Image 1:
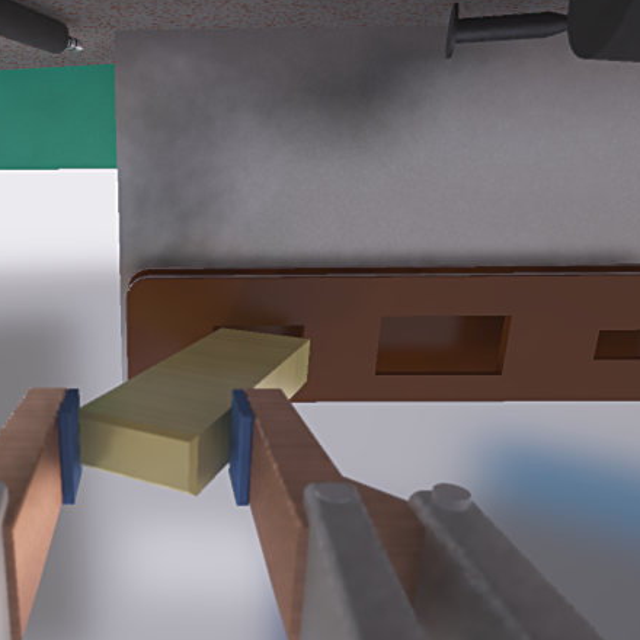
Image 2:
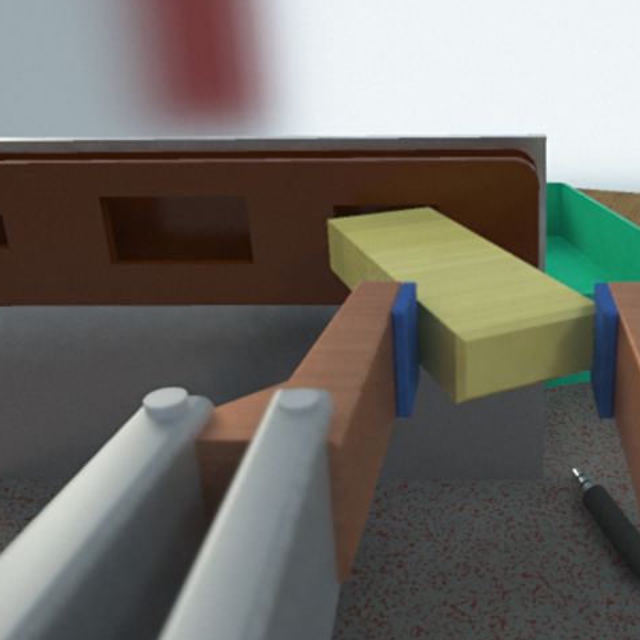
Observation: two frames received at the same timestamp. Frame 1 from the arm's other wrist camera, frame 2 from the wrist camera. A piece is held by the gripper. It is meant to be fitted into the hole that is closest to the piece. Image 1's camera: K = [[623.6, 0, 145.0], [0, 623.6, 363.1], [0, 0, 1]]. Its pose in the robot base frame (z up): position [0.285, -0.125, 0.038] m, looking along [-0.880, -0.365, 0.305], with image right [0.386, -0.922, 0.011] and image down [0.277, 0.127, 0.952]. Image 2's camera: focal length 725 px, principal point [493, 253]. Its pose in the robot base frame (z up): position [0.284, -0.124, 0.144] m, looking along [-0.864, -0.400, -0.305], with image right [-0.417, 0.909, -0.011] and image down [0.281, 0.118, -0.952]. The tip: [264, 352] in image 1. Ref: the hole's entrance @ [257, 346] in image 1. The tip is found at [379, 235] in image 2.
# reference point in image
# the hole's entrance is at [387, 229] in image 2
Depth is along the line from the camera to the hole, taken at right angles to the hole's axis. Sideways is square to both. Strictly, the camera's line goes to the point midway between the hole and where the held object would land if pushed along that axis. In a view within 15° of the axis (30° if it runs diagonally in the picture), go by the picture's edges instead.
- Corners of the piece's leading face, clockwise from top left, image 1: [226, 331], [306, 341], [304, 375], [225, 363]
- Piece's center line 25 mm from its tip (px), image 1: [233, 376]
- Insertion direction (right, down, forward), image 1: [0.02, -0.30, 0.95]
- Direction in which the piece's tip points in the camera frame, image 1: [0.49, -0.26, 0.83]
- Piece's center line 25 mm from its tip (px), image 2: [415, 263]
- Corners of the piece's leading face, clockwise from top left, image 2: [331, 222], [423, 211], [424, 247], [333, 261]
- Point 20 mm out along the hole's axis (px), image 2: [374, 252]
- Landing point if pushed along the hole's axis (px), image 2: [383, 229]
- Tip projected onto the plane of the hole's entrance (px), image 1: [261, 347]
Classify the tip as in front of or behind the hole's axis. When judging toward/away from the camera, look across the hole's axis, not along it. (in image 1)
Behind
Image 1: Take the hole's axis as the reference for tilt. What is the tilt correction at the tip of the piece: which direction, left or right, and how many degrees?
Left, 24°
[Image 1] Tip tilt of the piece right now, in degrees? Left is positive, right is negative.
-24°
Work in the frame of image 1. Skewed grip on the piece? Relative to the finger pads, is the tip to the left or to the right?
Right
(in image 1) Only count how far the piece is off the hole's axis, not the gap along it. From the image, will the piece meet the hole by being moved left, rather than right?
Yes
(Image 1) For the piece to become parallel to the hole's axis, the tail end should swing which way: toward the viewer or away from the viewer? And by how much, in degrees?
16° away
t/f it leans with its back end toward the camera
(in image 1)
true
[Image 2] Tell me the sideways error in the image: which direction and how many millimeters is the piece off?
Left, 1.0 mm
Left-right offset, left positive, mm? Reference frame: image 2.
1.0 mm
